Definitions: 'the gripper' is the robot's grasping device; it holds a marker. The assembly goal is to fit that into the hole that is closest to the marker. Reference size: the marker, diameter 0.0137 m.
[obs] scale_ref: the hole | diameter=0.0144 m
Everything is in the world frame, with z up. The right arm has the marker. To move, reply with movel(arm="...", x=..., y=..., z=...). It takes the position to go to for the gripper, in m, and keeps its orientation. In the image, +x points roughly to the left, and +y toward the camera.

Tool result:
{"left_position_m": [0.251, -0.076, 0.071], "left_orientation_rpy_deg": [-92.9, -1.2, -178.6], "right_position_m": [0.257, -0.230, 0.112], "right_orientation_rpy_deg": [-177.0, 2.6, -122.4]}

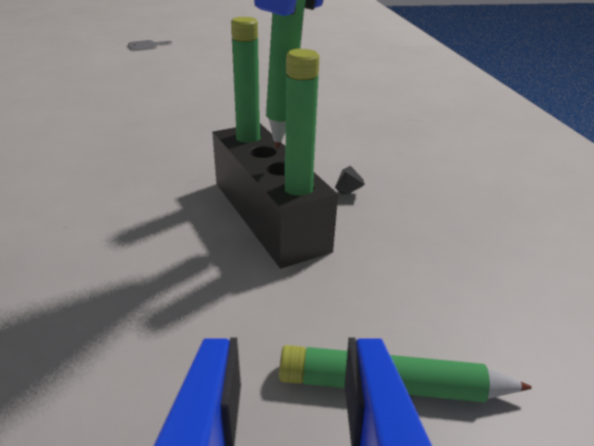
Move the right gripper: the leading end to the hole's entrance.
movel(arm="right", x=0.256, y=-0.230, z=0.101)
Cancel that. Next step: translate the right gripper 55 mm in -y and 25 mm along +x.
movel(arm="right", x=0.282, y=-0.285, z=0.112)
